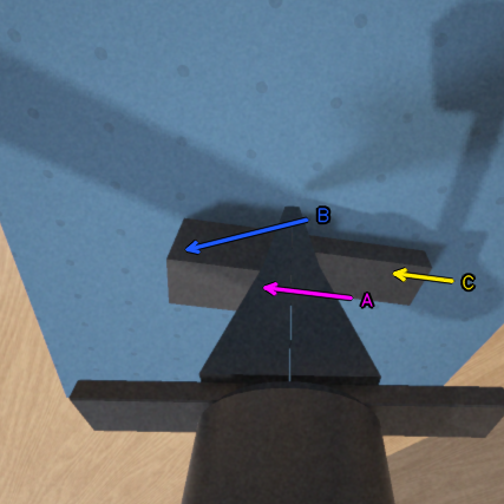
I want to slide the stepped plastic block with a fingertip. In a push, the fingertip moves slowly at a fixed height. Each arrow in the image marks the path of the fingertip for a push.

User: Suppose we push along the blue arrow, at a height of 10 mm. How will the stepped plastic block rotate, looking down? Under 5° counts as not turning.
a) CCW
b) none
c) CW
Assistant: a
